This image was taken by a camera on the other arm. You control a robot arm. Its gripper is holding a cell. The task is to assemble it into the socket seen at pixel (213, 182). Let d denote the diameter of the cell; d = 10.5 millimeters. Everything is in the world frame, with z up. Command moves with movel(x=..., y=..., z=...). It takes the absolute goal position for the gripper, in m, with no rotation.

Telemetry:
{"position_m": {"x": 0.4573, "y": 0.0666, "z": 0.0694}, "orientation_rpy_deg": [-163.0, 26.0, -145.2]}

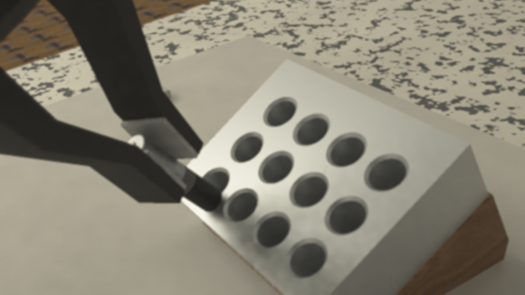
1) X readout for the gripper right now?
0.4573 m

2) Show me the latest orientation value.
[-163.0, 26.0, -145.2]
